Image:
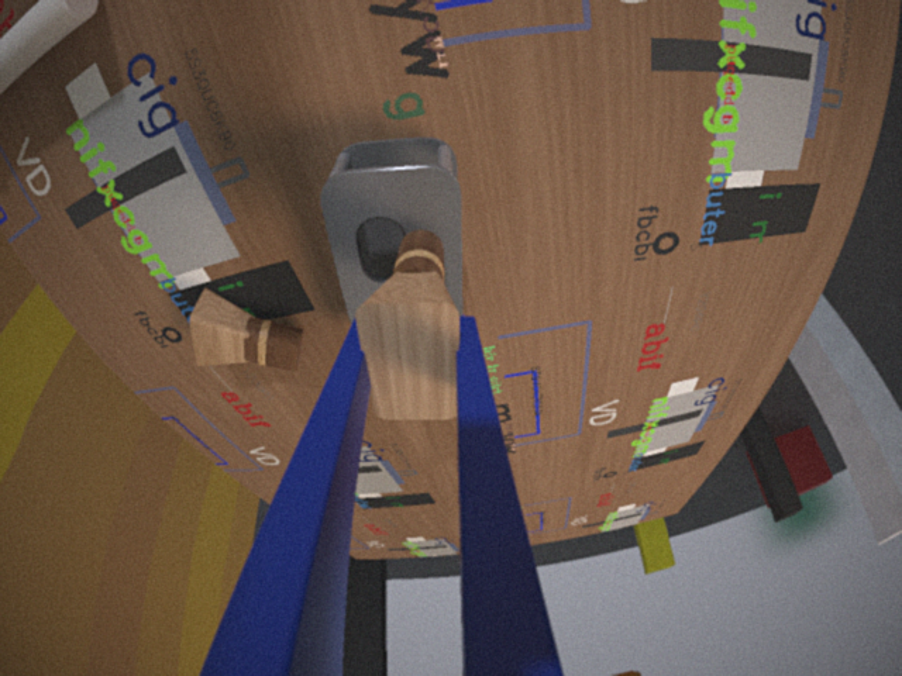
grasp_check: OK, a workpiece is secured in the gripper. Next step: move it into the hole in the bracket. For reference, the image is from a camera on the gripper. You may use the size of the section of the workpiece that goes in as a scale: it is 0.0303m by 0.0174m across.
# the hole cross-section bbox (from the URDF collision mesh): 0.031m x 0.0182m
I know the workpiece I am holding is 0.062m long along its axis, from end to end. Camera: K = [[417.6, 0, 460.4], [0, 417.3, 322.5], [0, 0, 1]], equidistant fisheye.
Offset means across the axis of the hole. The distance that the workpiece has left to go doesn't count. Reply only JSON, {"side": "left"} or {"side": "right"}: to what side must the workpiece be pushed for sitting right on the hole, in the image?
{"side": "left"}

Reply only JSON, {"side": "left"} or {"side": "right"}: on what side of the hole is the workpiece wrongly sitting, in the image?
{"side": "right"}

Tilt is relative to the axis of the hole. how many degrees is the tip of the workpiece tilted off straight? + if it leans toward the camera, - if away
-8°

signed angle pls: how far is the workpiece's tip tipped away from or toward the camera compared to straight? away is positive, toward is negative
+8°

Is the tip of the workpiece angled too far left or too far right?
Too far right

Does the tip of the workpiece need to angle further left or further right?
Further left

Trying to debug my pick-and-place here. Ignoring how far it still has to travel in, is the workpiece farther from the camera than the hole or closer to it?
Farther
